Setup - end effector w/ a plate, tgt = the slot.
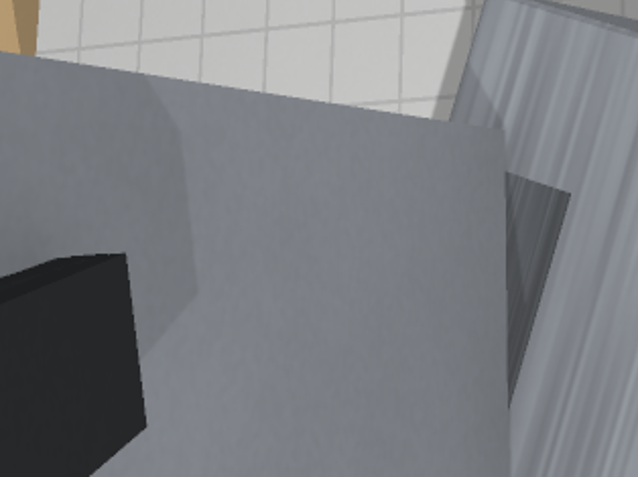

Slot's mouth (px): [471, 396]
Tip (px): [480, 342]

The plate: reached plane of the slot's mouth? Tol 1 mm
Yes
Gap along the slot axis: 1 mm
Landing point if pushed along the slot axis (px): [485, 342]

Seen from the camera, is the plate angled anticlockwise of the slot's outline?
Yes

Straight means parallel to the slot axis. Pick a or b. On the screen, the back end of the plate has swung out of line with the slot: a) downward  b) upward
b

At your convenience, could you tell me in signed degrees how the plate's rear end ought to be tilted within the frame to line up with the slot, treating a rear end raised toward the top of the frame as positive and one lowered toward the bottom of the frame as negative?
-2°

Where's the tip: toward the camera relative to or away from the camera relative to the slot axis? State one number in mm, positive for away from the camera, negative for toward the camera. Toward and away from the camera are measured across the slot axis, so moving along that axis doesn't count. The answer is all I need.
-2

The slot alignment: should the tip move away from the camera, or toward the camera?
Away

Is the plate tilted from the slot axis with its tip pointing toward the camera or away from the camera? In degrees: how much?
Toward, 1°
